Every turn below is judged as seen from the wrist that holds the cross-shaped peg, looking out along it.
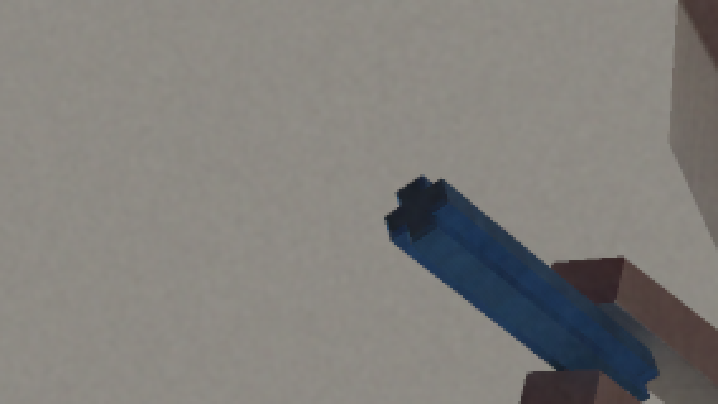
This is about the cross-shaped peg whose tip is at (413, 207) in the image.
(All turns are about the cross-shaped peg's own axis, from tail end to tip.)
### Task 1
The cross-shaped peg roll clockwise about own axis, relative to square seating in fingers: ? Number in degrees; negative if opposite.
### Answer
31
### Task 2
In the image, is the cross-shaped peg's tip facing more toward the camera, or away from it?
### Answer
toward
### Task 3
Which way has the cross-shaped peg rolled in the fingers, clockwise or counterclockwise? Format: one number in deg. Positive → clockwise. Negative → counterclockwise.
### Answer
31
